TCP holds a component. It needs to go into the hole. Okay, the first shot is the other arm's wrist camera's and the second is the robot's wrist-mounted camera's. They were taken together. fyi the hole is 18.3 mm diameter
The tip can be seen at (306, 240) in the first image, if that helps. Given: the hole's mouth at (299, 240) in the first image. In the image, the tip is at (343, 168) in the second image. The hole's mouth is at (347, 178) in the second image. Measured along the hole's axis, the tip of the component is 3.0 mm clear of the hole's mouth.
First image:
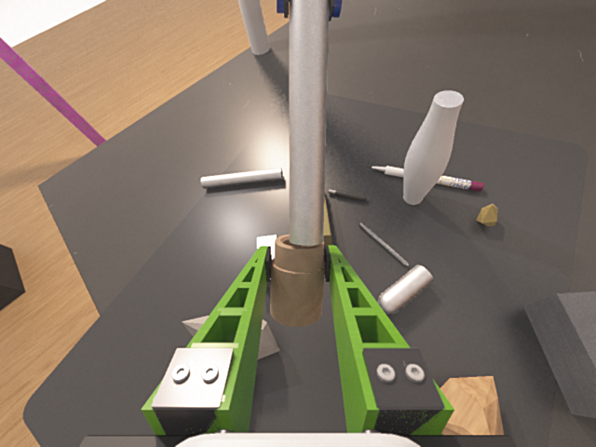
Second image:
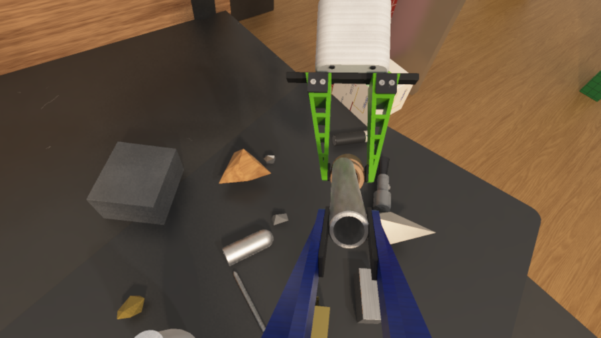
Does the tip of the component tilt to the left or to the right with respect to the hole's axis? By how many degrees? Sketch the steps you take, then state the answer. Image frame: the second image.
Tip at (343, 168)
50 mm back along its center line: (344, 184)
If it were straight, that would be at (341, 180)
The difference has a component of 3.0 px to the right
At about 1.52 px/mm, that's 3.0 / 1.52 = 2.0 mm
Its tail end leans asin(2.0 / 50) = 2° that way, so its tip points to the left
=> left, 2 degrees

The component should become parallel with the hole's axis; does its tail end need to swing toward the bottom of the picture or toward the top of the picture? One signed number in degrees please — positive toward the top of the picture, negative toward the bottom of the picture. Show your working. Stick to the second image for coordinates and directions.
Tip at (343, 168)
50 mm back along its center line: (344, 184)
If it were straight, that would be at (341, 180)
The difference has a component of 3.8 px toward the bottom of the picture
At about 1.47 px/mm, that's 3.8 / 1.47 = 2.6 mm
Its tail end leans asin(2.6 / 50) = 3° that way, so its tip points toward the top of the picture
=> 3

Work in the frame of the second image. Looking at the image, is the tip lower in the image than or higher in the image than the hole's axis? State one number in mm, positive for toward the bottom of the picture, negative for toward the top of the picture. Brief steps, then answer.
Tip at (343, 168), hole at (347, 178)
Gap along the axis ≈ 3.0 mm
Pushed straight in, it lands at (343, 167)
Its miss has a component of 11.1 px toward the top of the picture
Scale that way ≈ 1.18 px/mm
Offset = 11.1 / 1.18 = 9.4 mm
=> -9.4

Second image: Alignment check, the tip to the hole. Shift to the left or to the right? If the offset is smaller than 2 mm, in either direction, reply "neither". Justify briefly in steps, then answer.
Tip at (343, 168), hole at (347, 178)
Gap along the axis ≈ 3.0 mm
Pushed straight in, it lands at (343, 167)
Its miss has a component of 3.9 px to the left
Scale that way ≈ 1.21 px/mm
Offset = 3.9 / 1.21 = 3.2 mm
=> right

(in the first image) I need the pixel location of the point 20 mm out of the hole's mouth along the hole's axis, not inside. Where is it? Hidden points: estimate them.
(301, 205)

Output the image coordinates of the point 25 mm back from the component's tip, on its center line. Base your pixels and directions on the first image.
(306, 192)

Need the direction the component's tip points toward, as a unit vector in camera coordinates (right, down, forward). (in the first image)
[-0.01, 0.98, 0.18]

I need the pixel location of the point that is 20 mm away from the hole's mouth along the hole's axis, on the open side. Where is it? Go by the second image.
(346, 183)

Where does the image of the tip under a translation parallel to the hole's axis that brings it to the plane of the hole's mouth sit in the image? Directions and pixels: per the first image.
(305, 246)

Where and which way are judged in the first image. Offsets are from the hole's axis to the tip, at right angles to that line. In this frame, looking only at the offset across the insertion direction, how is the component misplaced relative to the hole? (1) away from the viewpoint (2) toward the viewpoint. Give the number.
2

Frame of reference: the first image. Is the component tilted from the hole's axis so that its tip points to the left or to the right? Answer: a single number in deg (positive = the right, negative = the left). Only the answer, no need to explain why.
2
